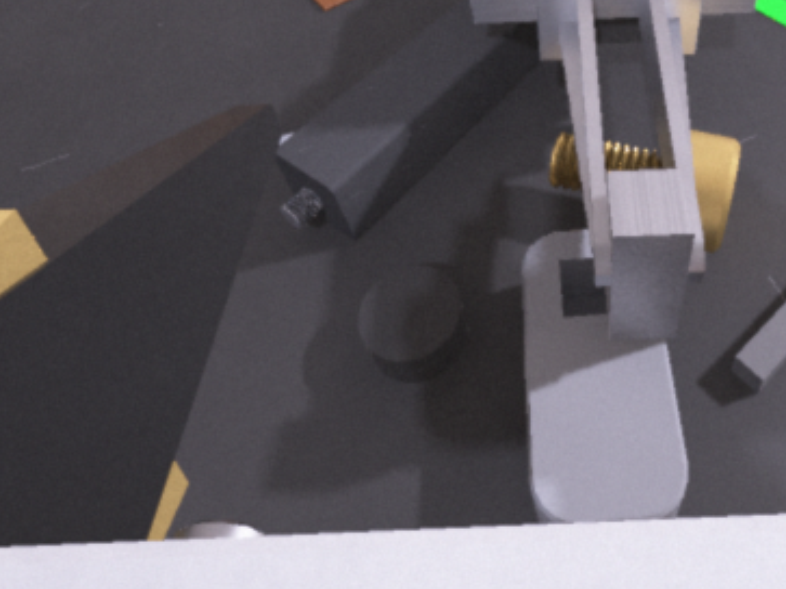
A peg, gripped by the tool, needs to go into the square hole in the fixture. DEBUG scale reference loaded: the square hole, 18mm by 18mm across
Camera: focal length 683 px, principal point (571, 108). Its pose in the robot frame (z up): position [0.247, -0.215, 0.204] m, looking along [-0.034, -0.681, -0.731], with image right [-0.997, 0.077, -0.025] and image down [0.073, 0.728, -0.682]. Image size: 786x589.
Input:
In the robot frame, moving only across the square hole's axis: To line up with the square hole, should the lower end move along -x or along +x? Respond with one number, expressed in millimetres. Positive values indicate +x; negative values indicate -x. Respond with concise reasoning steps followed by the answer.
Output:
Move right ≈ -13.4 mm, along [-0.99, 0.16, 0.00]
Move farther from the camera ≈ 6.6 mm, along [-0.16, -0.99, 0.00]
x: -13.4 × -0.99 + 6.6 × -0.16 = 12.2 mm
Answer: 12.2

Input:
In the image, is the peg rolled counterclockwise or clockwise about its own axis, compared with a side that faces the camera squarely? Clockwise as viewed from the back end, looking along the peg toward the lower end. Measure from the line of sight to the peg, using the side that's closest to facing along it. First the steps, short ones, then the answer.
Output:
Across its lower end, its midline runs from (606, 309) to (671, 307)
Square to the camera, that would run from (606, 304) to (671, 312)
So it's rolled about 11° counterclockwise
Answer: counterclockwise

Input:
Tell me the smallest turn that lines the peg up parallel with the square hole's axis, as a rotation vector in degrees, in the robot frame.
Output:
[-1, 0, 0]

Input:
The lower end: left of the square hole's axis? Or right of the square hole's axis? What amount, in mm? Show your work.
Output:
Lower end at (638, 308), square hole at (592, 285)
Gap along the axis ≈ 1.0 mm
Pushed straight in, it lands at (638, 310)
Its miss has a component of 47.6 px right
Scale that way ≈ 3.56 px/mm
Offset = 47.6 / 3.56 = 13.4 mm
Answer: right, 13.4 mm

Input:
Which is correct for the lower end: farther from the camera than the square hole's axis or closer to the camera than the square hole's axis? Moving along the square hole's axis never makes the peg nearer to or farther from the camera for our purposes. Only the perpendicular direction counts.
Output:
closer

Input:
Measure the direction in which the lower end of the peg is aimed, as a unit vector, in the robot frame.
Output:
[0.00, 0.02, -1.00]

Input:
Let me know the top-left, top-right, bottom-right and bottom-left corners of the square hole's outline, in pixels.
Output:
(558, 260), (619, 255), (627, 312), (562, 317)

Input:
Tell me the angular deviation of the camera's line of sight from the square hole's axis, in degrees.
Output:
28°

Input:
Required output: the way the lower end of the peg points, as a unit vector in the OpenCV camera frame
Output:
[0.02, 0.69, 0.72]

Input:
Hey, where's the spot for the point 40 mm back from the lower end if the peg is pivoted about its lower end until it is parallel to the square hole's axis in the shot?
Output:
(646, 228)
